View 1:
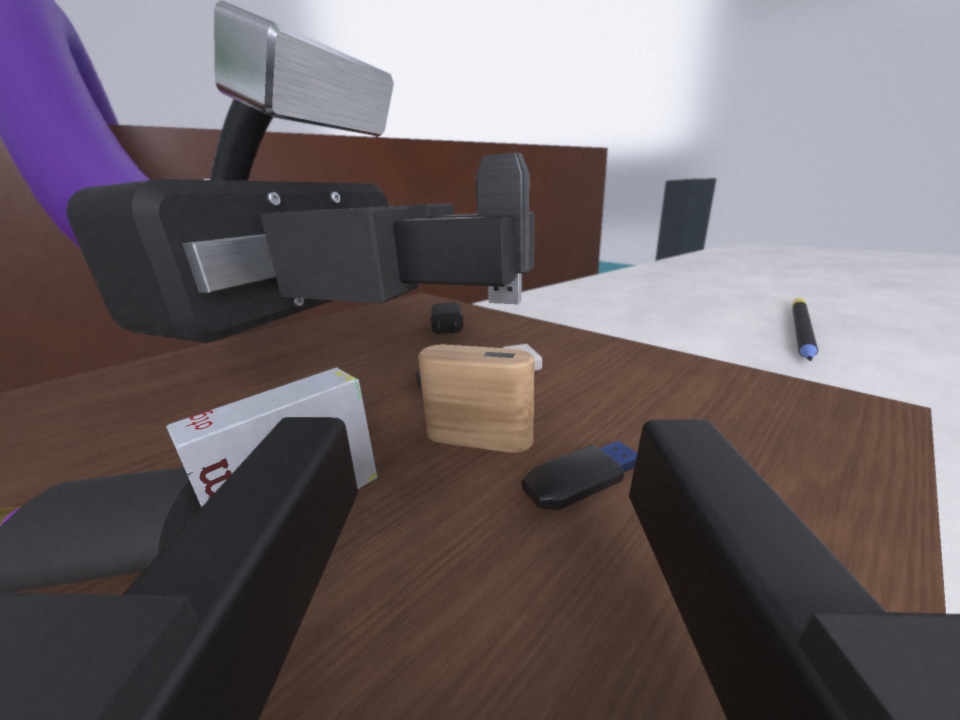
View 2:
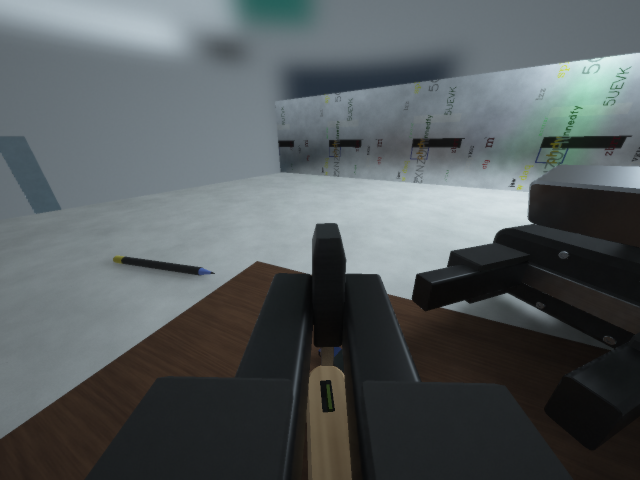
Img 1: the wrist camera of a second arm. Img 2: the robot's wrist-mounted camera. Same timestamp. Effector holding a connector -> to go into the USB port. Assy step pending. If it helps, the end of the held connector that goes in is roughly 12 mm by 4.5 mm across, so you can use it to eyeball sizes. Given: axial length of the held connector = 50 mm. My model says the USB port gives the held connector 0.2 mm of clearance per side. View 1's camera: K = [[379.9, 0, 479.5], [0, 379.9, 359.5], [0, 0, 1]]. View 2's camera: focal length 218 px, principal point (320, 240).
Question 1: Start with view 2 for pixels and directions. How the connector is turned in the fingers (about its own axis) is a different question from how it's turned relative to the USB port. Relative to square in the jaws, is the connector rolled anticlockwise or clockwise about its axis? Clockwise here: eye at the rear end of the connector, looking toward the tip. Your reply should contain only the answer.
Anticlockwise
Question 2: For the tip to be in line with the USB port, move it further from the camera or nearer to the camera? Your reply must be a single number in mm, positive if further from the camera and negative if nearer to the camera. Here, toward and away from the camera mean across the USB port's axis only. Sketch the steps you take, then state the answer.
View 2: tip at (326, 351), USB port at (327, 395)
View 1: tip at (504, 302), USB port at (499, 354)
Let g be the gap along the axis, d the offset away from view 2's camera, and s the offset to the right in view 2
s ≈ -0.3 mm
In view 2 it looks 13.6 mm out along the axis: 0.51 g + 0.86 d = 13.6
In view 1 it looks 20.1 mm out along the axis: 0.92 g - 0.14 d - 0.36 s = 20.1
Solving: g = 22.1 mm, d = 2.7 mm
=> -2.7
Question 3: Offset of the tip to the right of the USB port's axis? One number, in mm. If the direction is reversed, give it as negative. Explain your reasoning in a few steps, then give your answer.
Tip at (326, 351), USB port at (327, 395)
Gap along the axis ≈ 22.1 mm
Pushed straight in, it lands at (326, 388)
Its miss has a component of 0.8 px to the left
Scale that way ≈ 2.39 px/mm
Offset = 0.8 / 2.39 = 0.3 mm
=> -0.3
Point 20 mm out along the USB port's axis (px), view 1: (497, 307)
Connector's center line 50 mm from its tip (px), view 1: (502, 155)
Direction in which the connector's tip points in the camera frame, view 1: [0.04, 0.92, 0.40]
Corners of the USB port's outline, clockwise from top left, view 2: (319, 380), (331, 379), (335, 411), (322, 412)
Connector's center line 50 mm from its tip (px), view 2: (327, 230)
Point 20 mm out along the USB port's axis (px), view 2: (327, 362)
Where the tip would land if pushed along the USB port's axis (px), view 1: (505, 355)
